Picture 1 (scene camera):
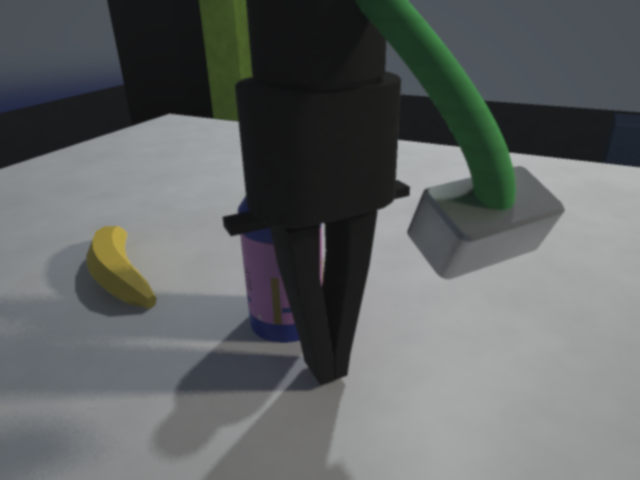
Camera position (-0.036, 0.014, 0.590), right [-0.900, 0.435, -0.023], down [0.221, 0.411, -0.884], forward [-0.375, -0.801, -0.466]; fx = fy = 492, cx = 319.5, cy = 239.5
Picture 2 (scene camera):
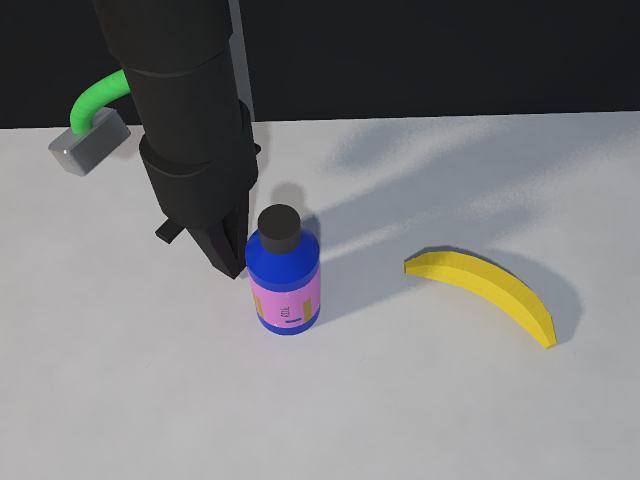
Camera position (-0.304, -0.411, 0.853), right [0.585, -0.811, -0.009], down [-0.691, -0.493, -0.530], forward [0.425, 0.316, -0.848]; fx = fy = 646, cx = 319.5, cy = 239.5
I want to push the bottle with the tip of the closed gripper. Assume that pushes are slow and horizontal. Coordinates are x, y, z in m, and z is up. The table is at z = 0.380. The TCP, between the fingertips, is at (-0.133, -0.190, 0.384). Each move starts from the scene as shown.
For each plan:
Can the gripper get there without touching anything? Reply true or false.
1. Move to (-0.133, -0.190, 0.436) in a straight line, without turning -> true
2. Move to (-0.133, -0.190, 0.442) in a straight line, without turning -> true
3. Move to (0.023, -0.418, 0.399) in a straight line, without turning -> false
